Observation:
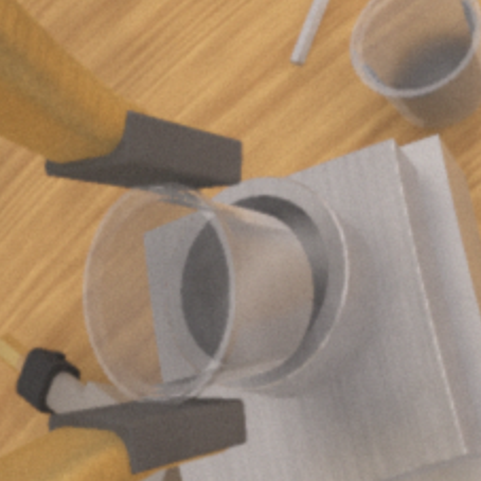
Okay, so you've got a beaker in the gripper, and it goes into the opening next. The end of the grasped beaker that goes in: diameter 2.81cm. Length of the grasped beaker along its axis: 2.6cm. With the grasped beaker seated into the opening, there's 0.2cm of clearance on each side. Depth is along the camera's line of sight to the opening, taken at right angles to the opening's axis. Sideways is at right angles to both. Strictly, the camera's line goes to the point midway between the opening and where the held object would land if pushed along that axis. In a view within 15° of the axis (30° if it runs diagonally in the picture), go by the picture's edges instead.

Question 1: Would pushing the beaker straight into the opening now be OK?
Not yet. Swing the beaker's tail end 13.5° up in the image and 2.9° closer to the camera, pivoting on its leading end. Move the beaker 2.2 mm up in the image and 2.9 mm farther from the camera. Then slide it straight in.
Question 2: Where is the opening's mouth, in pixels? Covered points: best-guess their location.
[251, 280]
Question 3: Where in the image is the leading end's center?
[249, 293]
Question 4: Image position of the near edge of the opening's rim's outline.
[320, 311]
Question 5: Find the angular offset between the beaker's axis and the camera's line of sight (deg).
36.6°
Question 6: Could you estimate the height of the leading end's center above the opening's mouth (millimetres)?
3.5 mm
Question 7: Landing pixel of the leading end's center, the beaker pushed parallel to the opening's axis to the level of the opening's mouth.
[258, 297]
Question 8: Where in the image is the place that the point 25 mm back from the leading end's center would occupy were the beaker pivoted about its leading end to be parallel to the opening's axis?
[175, 259]
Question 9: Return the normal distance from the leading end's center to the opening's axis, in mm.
3.6 mm
